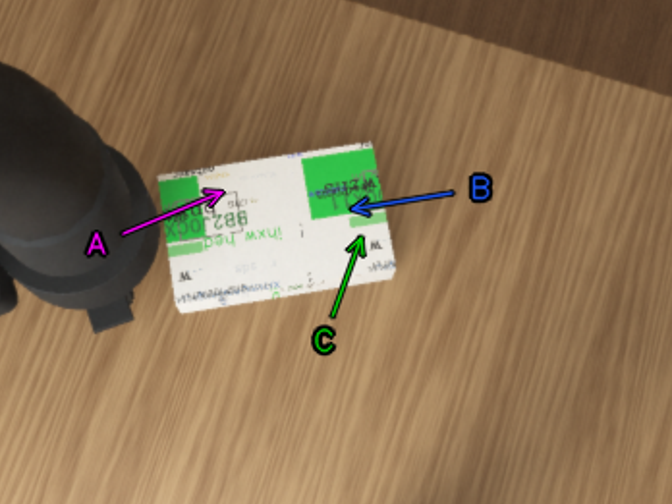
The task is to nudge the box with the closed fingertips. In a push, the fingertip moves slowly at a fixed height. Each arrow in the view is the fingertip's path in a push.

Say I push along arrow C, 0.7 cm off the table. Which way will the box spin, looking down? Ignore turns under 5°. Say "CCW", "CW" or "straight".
CCW
